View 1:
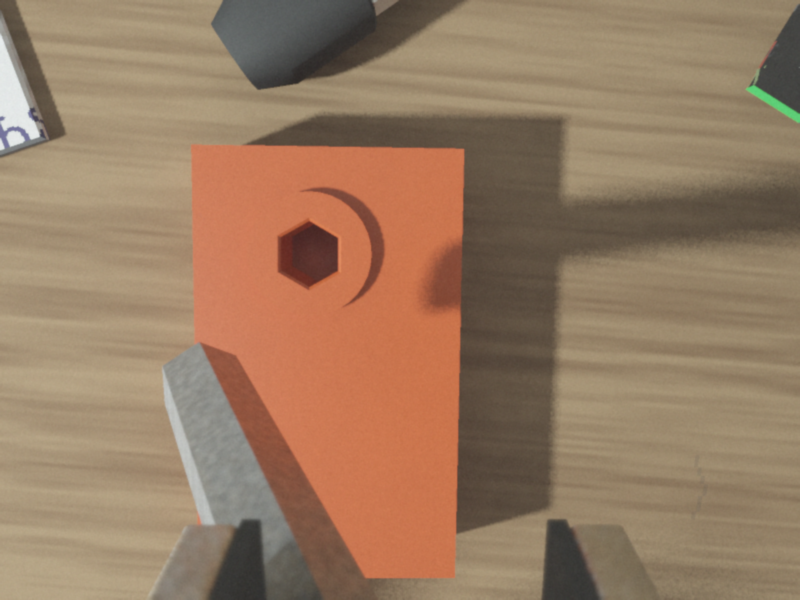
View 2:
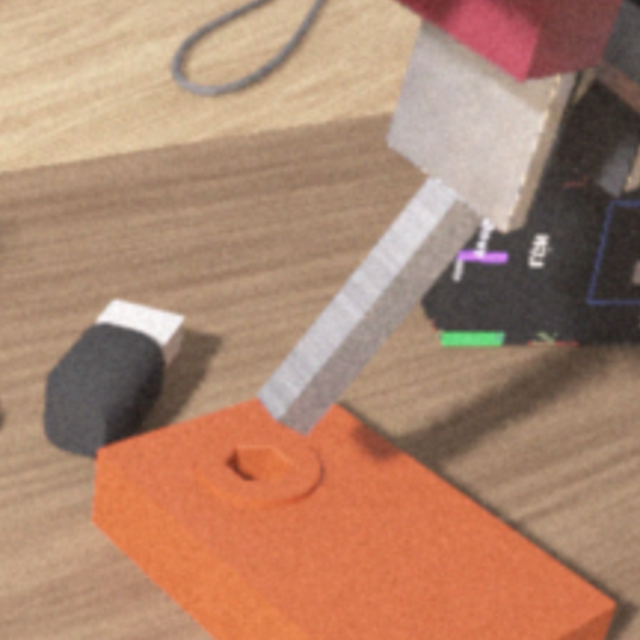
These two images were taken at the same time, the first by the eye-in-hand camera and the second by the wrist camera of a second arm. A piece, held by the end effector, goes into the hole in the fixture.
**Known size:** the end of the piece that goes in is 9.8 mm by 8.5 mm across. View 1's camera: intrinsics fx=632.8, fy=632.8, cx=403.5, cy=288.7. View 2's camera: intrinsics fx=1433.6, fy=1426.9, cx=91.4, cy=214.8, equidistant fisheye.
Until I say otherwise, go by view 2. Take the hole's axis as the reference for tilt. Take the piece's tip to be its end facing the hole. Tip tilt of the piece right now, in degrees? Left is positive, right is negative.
+29°
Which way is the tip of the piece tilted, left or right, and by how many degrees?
Left, 29 degrees
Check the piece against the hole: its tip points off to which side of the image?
Left
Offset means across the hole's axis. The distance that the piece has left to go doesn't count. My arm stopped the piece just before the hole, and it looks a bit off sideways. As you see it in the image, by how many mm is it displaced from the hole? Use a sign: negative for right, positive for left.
-2.4 mm
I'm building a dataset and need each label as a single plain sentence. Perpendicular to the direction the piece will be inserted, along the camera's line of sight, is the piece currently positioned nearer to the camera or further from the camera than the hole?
It is positioned nearer to the camera.
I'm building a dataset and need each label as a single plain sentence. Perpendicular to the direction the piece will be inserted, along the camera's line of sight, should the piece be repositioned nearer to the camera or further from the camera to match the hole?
It should be repositioned further from the camera.
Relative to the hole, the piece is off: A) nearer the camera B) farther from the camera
A
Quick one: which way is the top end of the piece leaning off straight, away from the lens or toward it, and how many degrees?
Away from the lens, 9°
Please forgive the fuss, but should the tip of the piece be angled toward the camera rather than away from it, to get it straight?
No
